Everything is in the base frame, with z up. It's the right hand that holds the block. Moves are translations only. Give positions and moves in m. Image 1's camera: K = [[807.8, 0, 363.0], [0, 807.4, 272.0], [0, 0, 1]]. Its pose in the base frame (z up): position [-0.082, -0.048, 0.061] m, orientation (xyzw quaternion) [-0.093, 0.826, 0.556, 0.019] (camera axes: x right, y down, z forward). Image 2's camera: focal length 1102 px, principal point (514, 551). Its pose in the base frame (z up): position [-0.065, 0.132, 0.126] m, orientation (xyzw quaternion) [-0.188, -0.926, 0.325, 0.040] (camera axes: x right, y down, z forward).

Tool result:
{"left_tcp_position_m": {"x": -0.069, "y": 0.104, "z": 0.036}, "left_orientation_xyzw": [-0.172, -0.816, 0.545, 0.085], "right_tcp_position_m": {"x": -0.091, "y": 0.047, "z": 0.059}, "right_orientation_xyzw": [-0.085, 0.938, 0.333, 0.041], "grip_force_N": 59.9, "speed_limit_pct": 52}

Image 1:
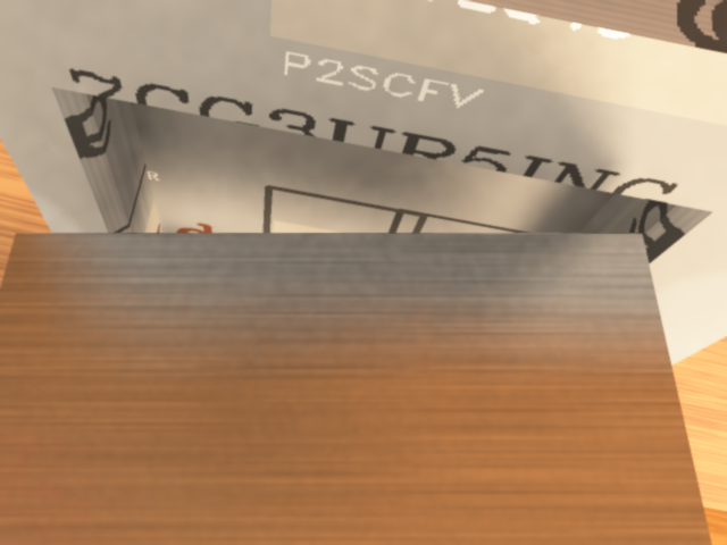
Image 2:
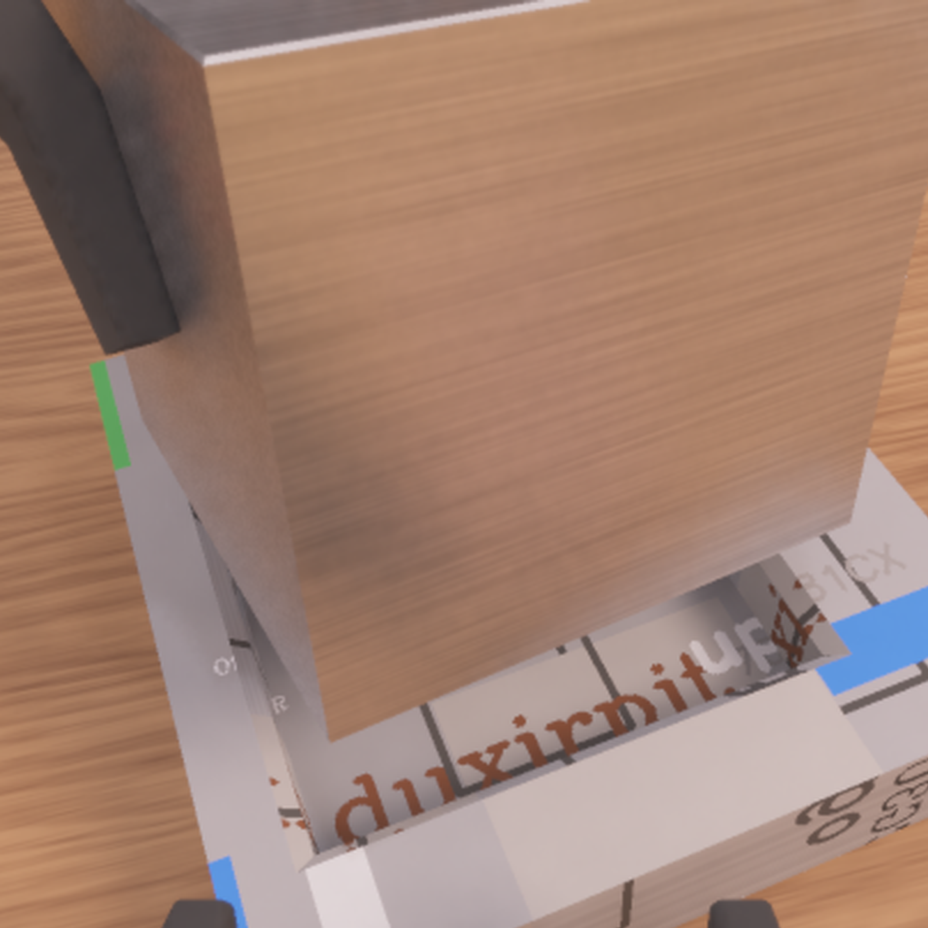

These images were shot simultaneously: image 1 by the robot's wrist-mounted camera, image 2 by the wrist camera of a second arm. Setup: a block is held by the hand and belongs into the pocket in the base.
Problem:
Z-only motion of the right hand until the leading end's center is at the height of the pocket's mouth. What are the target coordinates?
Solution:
{"x": -0.091, "y": 0.047, "z": 0.046}
